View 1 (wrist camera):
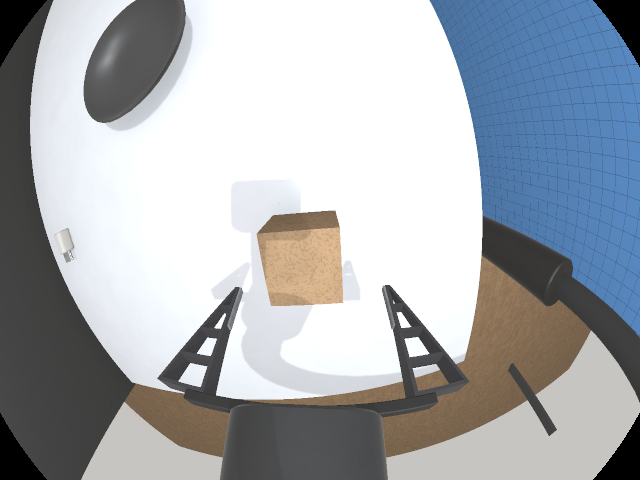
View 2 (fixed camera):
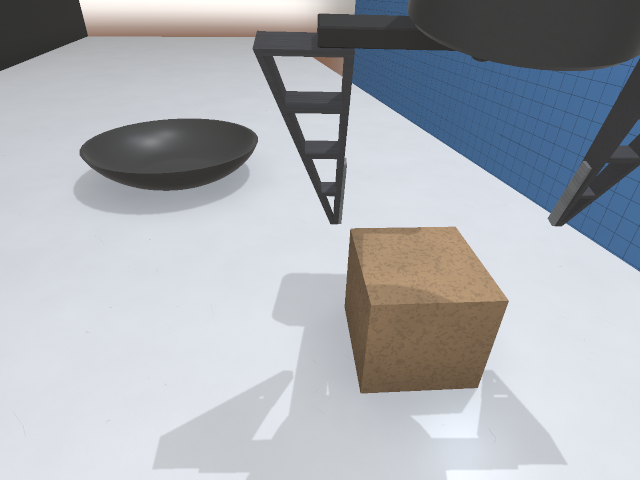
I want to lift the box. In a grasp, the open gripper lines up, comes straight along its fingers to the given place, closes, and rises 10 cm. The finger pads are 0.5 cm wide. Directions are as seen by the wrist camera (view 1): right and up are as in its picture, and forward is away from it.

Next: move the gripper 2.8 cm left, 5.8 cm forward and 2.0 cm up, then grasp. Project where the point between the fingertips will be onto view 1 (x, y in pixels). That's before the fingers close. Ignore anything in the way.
(282, 254)

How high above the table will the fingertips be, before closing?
1.8 cm

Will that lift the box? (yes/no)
no

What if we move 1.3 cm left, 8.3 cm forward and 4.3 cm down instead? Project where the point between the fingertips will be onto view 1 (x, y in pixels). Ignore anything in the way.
(302, 312)

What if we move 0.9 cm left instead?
(297, 290)

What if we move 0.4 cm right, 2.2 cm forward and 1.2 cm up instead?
(317, 268)

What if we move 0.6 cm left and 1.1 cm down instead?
(302, 306)
